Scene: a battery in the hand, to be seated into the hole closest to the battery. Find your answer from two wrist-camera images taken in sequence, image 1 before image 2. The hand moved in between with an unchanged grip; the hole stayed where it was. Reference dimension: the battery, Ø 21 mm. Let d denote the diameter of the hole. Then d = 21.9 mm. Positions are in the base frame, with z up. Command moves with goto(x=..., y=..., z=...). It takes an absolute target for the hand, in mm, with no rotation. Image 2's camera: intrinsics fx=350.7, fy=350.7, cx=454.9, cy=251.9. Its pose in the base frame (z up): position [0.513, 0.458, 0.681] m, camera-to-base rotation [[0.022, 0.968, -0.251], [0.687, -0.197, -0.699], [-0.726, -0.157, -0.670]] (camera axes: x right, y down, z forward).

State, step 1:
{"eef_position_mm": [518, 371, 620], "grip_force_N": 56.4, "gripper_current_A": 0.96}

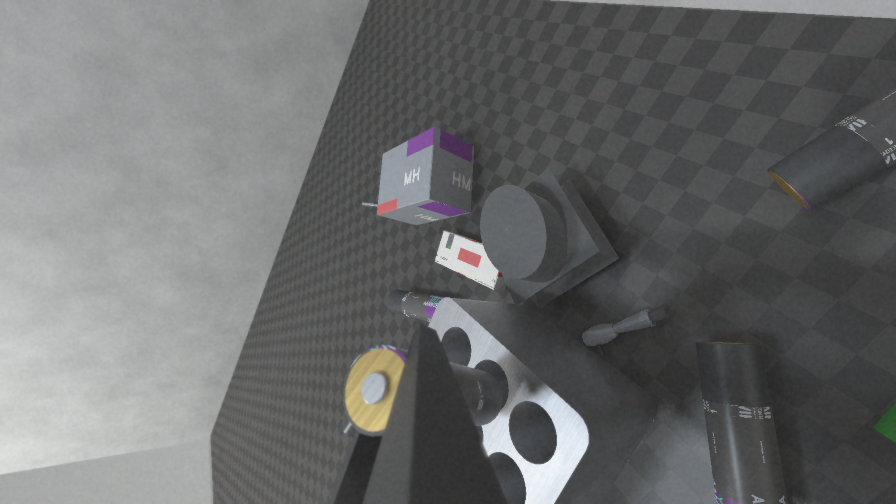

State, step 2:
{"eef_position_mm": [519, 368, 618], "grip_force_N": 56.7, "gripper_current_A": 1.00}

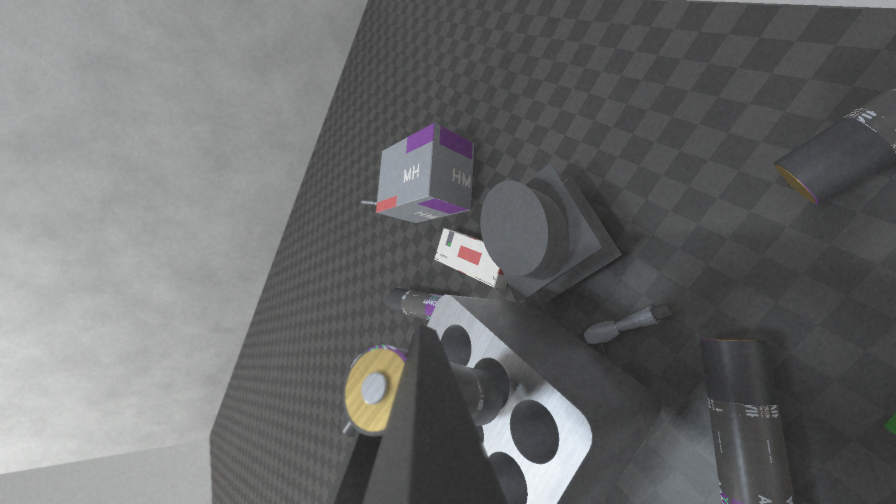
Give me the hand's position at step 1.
[518, 371, 620]
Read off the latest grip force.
56.7 N
